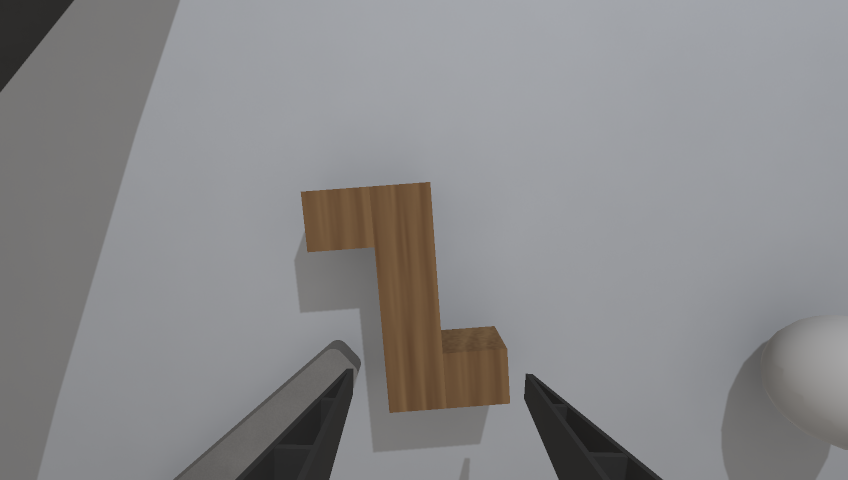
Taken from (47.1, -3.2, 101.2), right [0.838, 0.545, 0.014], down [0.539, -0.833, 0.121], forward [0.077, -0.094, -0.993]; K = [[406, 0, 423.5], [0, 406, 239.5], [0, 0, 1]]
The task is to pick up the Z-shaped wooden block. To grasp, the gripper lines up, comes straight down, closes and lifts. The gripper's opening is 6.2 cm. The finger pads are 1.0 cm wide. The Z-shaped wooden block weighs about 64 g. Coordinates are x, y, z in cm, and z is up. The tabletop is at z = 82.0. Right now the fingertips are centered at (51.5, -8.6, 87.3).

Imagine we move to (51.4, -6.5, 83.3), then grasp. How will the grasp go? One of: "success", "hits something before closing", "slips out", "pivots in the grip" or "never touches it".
hits something before closing

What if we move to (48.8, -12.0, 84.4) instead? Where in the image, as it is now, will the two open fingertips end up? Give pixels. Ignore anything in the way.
(270, 381) and (413, 385)

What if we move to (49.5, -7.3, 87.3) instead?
(326, 321) and (501, 327)

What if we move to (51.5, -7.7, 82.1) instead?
(380, 315) and (507, 319)
